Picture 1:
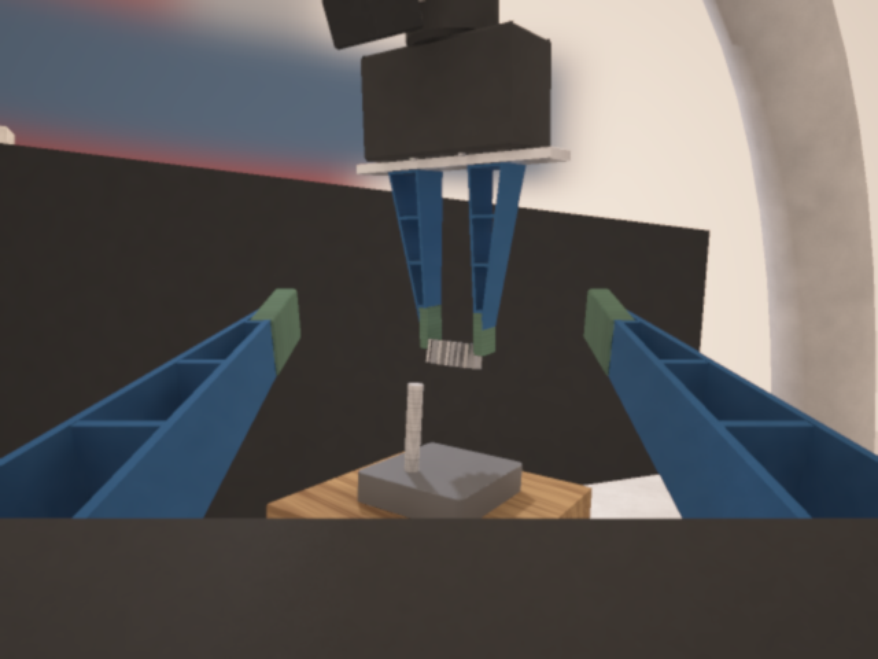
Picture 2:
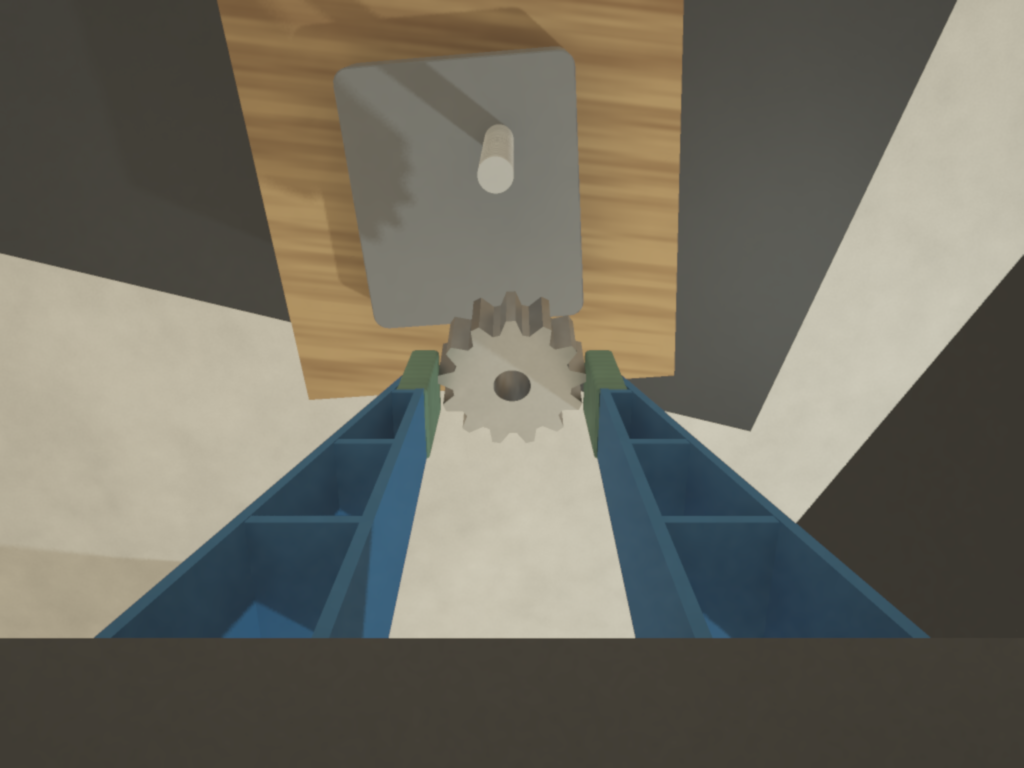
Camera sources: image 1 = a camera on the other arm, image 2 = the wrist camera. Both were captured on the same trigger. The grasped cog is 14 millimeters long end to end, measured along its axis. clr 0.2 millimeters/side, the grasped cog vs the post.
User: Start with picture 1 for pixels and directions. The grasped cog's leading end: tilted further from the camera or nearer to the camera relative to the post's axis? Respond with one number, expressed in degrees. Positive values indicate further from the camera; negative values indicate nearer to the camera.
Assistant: -6
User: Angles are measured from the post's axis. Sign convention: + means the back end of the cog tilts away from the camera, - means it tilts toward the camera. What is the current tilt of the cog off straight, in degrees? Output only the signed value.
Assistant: +6
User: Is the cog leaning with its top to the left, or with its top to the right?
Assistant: Top to the right
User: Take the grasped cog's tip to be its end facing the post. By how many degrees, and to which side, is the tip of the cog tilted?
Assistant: 4° to the left
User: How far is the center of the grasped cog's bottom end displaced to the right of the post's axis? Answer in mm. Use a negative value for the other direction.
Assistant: 21.2
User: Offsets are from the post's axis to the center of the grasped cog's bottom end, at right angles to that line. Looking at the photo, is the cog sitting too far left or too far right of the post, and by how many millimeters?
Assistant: Too far right, 21.2 mm
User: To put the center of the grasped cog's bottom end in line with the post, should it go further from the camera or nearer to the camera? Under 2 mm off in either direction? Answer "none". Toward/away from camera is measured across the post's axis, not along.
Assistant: Nearer
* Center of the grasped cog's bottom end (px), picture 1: [453, 365]
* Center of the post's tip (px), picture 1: [415, 384]
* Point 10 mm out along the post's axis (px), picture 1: [416, 366]
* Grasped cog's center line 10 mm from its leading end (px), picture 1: [455, 348]
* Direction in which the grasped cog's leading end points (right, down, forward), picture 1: [-0.13, 0.99, -0.03]
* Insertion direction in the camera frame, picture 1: [-0.05, 1.00, 0.06]
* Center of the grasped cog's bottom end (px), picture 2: [512, 353]
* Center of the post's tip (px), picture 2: [495, 175]
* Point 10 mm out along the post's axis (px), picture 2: [494, 185]
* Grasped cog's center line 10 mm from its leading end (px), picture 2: [512, 376]
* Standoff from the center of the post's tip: 6.6 mm
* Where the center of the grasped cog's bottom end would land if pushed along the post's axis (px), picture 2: [512, 342]
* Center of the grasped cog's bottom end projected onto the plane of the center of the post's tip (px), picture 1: [453, 375]
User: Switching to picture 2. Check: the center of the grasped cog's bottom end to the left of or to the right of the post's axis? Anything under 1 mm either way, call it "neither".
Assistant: Right
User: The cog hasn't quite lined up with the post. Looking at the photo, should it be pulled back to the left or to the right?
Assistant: It should be pulled back to the left.
